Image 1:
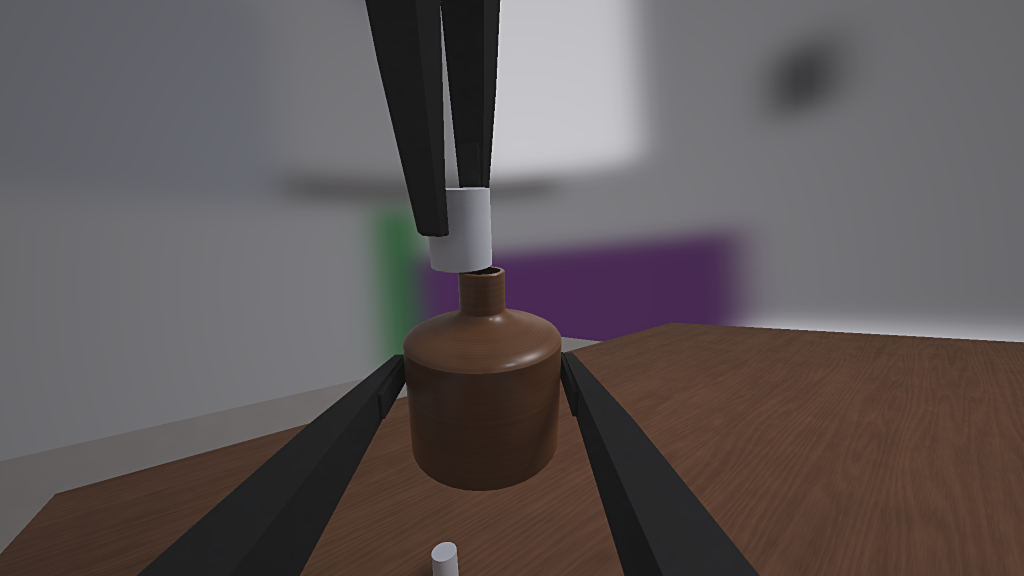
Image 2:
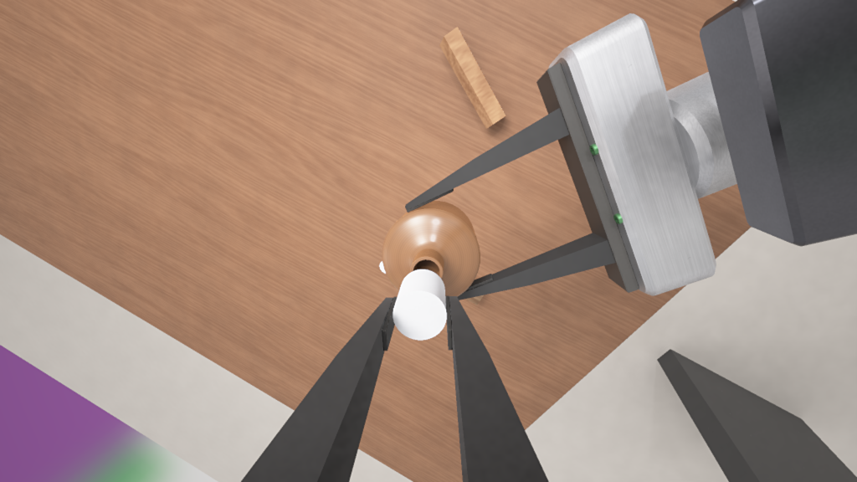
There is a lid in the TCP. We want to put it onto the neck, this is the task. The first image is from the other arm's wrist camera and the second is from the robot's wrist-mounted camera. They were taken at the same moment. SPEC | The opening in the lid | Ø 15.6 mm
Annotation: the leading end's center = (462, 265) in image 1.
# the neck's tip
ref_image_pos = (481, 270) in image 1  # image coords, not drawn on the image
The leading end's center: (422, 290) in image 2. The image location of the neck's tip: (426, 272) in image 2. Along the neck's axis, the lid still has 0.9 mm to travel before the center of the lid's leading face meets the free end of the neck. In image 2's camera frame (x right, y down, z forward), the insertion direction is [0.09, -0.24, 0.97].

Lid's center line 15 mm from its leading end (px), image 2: (421, 304)

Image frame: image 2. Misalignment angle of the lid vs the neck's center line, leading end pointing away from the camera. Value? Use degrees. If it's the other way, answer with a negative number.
1.6

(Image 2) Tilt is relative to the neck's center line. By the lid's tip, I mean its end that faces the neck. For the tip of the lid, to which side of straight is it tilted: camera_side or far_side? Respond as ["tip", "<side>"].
["tip", "far_side"]
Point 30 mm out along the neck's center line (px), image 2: (418, 302)

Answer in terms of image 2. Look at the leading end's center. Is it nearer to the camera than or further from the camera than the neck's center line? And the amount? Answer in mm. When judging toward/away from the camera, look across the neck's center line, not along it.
8.4 mm further
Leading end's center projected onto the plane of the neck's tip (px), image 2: (423, 289)
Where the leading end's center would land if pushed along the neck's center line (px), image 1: (462, 267)
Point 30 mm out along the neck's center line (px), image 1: (478, 172)

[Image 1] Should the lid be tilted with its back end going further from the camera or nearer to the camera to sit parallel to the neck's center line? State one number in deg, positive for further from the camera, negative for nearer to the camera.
3.2

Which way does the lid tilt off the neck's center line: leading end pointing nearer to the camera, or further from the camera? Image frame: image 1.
Further
